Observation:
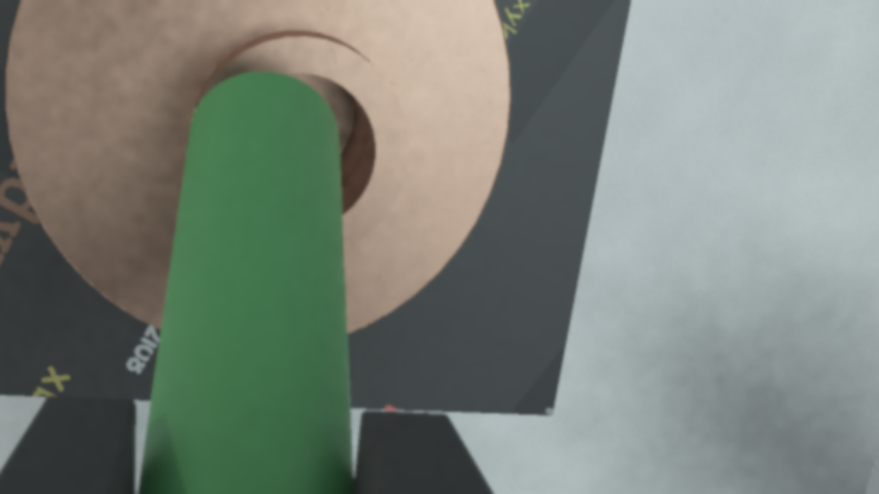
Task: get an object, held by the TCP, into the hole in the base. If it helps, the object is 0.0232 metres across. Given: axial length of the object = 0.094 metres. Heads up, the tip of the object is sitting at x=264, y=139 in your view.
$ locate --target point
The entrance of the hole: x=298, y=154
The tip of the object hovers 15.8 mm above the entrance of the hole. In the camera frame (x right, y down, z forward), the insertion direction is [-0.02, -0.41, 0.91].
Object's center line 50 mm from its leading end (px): x=252, y=370
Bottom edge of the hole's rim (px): x=297, y=230
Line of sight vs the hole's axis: 11°
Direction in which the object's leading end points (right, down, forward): [0.02, -0.73, 0.68]
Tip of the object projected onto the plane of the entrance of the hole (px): x=263, y=122
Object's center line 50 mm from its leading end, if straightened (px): x=270, y=224

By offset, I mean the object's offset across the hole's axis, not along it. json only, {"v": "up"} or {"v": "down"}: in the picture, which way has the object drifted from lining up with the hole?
{"v": "up"}

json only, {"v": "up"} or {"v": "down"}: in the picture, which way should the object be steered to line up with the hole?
{"v": "down"}

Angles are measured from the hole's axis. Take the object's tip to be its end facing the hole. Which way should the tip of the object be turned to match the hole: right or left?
Left

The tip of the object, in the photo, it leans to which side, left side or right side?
right

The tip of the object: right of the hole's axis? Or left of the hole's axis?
Left

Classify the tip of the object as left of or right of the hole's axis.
Left

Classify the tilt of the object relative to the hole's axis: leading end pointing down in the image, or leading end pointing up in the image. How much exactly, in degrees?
Up, 22°

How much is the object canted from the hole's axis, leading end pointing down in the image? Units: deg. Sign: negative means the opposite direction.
-22
